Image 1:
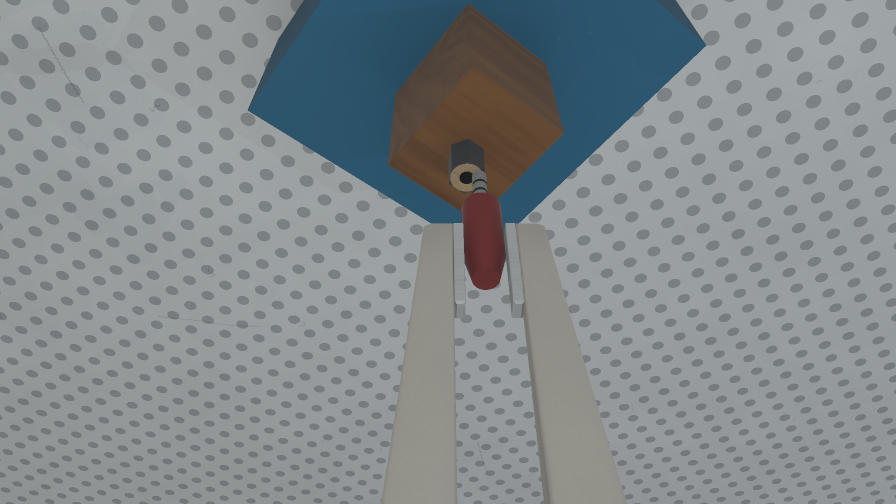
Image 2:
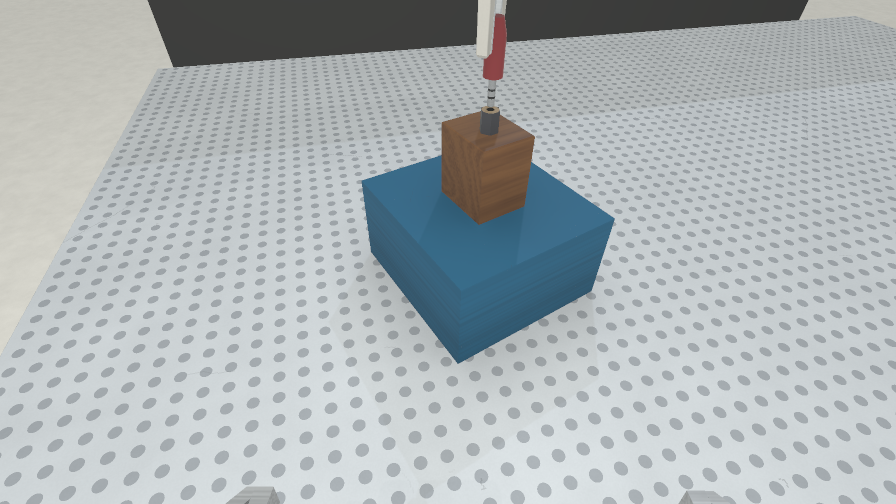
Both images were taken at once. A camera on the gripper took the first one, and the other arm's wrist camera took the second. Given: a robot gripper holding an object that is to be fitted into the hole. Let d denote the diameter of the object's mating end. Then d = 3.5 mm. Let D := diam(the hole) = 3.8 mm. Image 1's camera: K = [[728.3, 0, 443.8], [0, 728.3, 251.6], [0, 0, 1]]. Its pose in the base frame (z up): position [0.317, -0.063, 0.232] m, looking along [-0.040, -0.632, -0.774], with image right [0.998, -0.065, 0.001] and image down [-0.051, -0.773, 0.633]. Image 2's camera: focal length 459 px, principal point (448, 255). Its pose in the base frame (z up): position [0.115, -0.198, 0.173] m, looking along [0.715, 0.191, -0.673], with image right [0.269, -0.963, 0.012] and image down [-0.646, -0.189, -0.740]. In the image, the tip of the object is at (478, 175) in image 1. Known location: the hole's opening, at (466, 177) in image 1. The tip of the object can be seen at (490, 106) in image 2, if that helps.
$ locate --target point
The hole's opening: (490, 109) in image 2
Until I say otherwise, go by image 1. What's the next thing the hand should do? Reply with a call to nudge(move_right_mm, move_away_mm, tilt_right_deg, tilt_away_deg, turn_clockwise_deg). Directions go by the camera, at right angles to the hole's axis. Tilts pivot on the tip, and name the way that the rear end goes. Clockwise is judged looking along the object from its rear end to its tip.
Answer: nudge(-3.0, 0.6, 0, 0, 0)
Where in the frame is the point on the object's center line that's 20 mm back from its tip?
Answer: (482, 223)
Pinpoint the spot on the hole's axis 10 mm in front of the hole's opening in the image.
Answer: (467, 201)
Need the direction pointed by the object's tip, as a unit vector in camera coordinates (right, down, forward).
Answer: [0.00, -0.63, 0.77]
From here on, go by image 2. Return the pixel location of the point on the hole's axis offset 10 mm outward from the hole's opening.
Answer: (492, 88)
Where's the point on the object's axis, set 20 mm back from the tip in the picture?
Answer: (493, 62)
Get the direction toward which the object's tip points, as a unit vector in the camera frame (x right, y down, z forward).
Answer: [-0.01, 0.74, 0.67]
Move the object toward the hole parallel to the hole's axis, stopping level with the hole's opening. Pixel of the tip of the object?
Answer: (490, 106)
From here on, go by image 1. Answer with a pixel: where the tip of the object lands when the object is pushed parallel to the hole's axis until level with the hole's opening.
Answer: (478, 174)
